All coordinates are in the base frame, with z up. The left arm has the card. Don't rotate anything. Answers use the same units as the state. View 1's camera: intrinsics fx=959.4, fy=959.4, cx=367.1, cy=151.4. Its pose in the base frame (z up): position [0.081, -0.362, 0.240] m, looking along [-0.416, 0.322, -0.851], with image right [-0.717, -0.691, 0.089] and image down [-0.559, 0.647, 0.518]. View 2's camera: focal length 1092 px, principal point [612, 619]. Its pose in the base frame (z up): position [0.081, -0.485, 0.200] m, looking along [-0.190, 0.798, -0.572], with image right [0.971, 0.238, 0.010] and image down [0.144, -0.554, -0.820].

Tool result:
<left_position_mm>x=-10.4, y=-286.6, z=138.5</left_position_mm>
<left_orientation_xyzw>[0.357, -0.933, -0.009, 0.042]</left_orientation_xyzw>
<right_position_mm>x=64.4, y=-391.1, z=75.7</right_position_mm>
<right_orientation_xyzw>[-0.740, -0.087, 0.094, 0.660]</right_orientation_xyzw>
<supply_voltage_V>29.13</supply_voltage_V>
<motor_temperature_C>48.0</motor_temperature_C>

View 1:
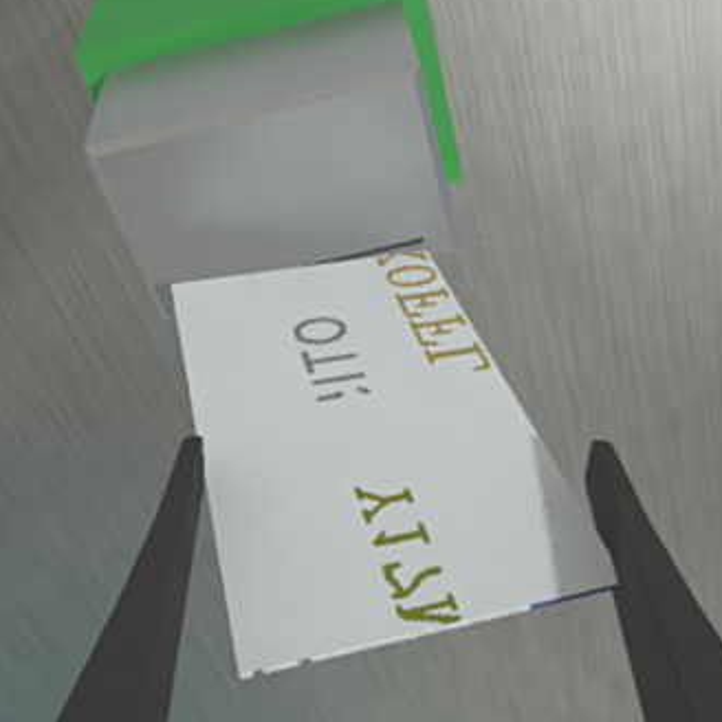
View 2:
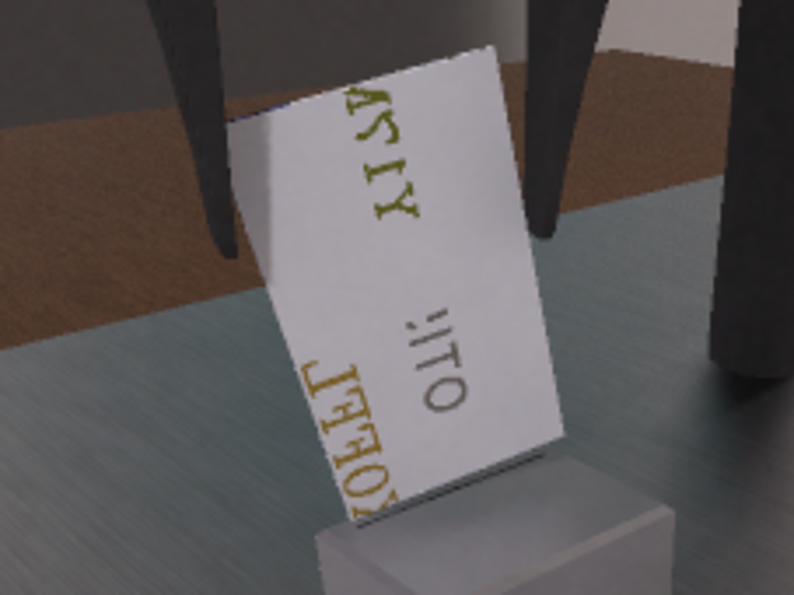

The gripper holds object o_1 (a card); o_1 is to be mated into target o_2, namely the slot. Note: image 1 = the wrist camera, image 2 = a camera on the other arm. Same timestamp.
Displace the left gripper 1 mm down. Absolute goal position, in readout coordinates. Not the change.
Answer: x=-10.4, y=-286.6, z=137.5
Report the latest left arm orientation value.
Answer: [0.357, -0.933, -0.009, 0.042]
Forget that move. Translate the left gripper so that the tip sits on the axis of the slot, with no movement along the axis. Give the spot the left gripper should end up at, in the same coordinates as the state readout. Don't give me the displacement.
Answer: x=-13.1, y=-282.9, z=138.5
